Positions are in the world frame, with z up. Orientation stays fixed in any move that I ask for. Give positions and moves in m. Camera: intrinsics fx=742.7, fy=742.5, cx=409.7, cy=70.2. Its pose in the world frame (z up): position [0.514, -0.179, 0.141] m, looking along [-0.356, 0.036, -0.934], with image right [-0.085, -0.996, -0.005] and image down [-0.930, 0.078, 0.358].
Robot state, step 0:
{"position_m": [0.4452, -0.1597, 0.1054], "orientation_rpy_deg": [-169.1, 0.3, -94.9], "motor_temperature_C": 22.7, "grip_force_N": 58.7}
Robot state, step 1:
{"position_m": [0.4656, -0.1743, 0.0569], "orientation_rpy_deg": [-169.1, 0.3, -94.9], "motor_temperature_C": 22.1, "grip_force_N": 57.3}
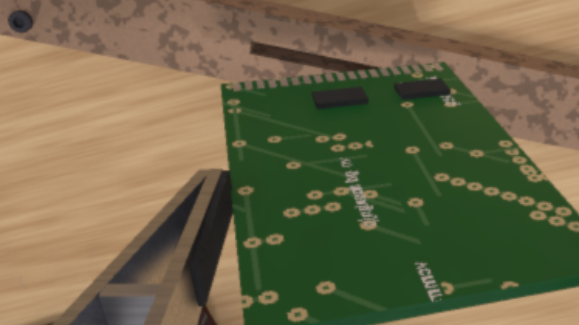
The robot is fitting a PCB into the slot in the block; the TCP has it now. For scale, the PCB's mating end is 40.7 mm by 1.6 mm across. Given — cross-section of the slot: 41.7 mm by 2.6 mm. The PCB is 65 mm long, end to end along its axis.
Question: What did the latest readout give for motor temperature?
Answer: 22.1 C

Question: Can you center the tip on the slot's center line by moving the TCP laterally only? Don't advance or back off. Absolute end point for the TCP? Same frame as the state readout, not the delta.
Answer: [0.4634, -0.1773, 0.0569]

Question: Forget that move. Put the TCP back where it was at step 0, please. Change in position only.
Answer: [-0.0204, 0.0146, 0.0485]
